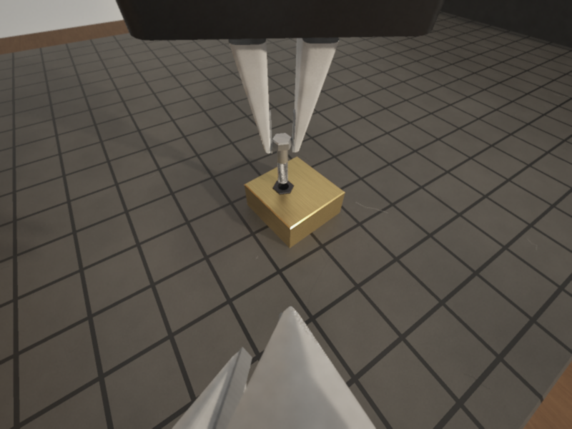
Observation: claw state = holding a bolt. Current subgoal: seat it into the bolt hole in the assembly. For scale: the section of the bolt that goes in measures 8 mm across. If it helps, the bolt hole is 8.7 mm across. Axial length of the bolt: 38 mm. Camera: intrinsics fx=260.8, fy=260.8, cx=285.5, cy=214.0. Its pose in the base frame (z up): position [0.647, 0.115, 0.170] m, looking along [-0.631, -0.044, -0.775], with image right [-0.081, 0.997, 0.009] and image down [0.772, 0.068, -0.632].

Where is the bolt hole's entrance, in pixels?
[283, 186]
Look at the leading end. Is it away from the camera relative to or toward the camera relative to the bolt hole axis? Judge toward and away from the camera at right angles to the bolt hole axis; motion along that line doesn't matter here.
Away
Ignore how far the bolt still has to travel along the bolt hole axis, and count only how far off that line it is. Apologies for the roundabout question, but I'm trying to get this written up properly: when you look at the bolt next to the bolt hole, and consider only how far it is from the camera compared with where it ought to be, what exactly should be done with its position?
Move it closer to the camera
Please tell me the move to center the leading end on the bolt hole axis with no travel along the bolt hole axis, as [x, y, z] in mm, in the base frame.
[3.3, 0.7, 0.0]
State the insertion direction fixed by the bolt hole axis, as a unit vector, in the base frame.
[0.00, 0.00, -1.00]
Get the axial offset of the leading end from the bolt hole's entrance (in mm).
3 mm
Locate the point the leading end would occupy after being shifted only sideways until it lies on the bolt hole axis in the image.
[283, 183]
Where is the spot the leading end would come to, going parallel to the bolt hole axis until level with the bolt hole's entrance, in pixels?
[282, 183]
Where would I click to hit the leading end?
[282, 180]
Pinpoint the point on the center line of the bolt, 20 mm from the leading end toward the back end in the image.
[282, 159]
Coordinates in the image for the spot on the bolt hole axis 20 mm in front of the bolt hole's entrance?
[283, 166]
